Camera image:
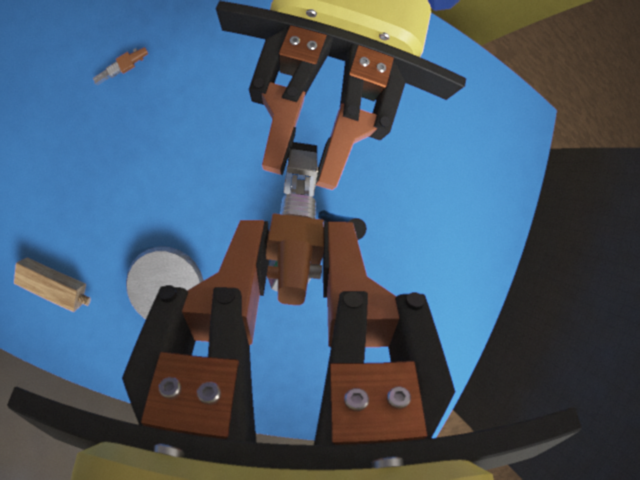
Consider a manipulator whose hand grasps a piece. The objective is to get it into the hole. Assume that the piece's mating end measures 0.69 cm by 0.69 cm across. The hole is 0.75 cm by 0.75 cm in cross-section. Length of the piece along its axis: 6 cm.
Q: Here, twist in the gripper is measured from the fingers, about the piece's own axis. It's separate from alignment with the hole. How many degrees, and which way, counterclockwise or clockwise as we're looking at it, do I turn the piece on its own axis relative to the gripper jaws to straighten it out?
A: 7 degrees counterclockwise

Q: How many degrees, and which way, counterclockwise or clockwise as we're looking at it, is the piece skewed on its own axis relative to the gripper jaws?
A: 7 degrees clockwise

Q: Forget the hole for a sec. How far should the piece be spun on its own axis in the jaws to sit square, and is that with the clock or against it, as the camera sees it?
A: 7 degrees against the clock
